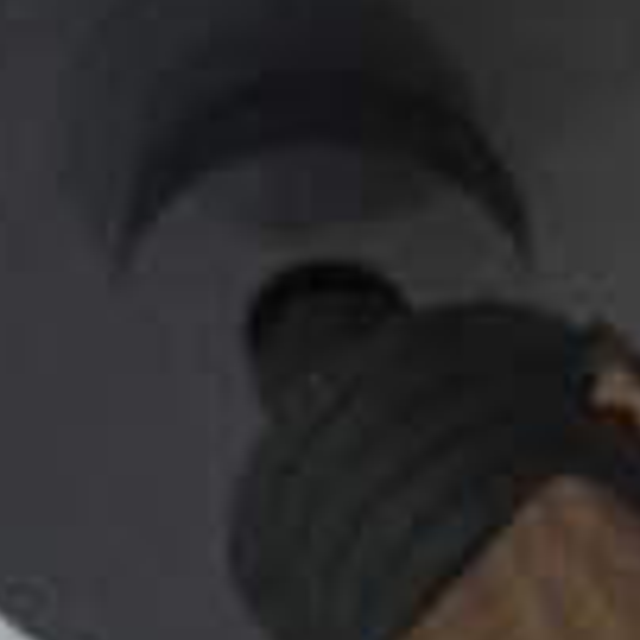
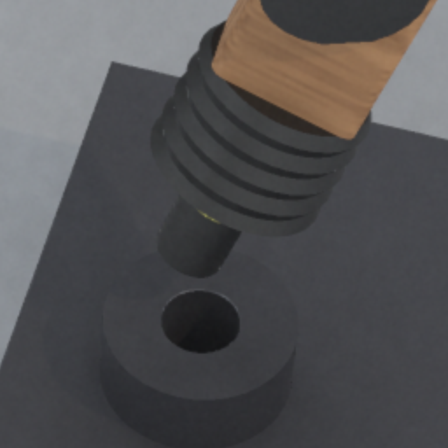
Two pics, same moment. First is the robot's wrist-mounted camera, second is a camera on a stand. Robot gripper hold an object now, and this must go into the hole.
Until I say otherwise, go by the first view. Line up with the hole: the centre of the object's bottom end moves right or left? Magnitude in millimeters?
0.3 mm right
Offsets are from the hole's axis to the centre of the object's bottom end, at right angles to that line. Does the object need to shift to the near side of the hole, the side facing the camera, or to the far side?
far
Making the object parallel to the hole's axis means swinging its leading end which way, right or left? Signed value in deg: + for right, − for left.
23.5
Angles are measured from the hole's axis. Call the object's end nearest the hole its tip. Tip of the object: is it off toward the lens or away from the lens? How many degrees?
Toward the lens, 2.1°
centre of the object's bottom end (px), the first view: [324, 358]
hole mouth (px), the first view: [330, 334]
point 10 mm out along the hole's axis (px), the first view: [329, 430]
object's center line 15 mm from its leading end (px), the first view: [453, 512]
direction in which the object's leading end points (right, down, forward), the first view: [-0.54, -0.50, 0.68]
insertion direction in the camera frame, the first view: [-0.16, -0.51, 0.84]
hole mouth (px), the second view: [200, 320]
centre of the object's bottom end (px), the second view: [187, 253]
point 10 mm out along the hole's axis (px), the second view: [206, 266]
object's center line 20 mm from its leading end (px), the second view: [262, 125]
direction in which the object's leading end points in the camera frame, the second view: [-0.41, 0.66, 0.62]
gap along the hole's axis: 8.7 mm
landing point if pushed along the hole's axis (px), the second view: [183, 300]
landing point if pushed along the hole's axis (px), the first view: [325, 277]
